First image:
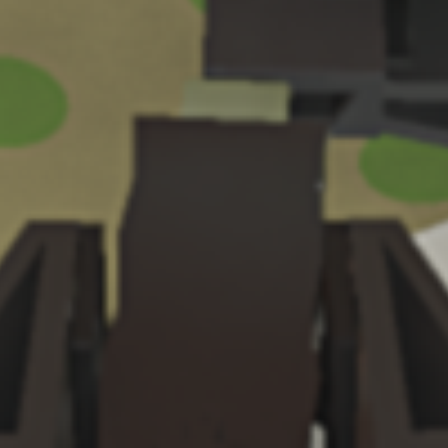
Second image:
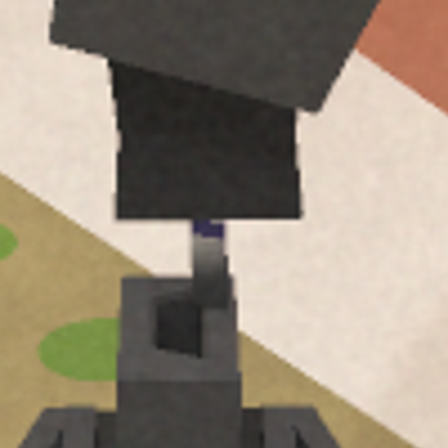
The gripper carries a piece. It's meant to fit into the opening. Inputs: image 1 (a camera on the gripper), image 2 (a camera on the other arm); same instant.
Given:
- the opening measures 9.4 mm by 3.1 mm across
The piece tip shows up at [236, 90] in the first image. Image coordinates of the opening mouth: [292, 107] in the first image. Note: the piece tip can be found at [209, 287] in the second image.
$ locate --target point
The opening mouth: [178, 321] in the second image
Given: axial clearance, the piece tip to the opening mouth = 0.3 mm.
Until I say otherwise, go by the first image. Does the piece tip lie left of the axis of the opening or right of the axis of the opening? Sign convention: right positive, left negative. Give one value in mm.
-4.6
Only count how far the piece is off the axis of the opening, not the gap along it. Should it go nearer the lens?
No
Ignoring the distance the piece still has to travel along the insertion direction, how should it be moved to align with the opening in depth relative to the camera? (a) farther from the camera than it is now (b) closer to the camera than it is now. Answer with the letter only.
a
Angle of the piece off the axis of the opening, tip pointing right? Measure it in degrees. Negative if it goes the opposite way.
2.2
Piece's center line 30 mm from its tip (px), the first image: [211, 404]
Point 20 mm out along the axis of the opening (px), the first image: [291, 303]
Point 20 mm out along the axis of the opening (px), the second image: [177, 49]
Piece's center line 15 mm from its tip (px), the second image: [205, 87]
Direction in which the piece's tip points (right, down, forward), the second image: [0.02, 0.92, 0.40]
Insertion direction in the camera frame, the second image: [-0.01, 0.90, 0.43]
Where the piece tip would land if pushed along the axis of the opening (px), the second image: [209, 290]
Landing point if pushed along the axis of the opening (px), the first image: [236, 88]
